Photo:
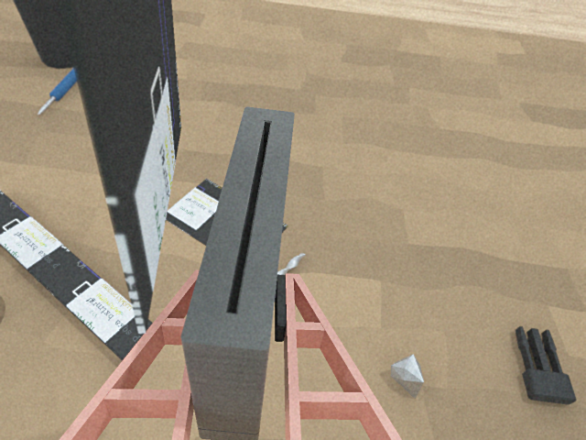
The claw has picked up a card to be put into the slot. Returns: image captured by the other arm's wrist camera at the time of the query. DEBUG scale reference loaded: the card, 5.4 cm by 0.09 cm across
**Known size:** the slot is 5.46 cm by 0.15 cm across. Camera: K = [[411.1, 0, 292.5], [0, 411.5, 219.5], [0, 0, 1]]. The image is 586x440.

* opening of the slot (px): (253, 194)
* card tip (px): (166, 203)
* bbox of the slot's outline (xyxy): [227, 122, 270, 307]
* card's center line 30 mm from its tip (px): (144, 27)
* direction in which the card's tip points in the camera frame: [-0.11, 0.75, 0.66]
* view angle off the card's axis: 51°
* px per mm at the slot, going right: 5.0
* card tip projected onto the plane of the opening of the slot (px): (167, 214)
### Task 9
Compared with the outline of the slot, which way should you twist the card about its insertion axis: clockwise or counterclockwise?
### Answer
Twist it clockwise.
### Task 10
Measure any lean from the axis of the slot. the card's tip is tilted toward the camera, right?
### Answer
yes
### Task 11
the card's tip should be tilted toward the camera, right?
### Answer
no
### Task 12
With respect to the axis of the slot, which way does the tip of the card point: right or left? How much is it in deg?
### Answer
left, 1°
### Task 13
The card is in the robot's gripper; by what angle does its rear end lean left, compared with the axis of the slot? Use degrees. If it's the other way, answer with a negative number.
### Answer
-1
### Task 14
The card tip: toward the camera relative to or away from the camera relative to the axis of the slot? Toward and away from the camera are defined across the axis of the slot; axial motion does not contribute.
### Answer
toward
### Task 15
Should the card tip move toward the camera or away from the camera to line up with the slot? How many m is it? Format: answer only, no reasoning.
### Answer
away, 0.005 m
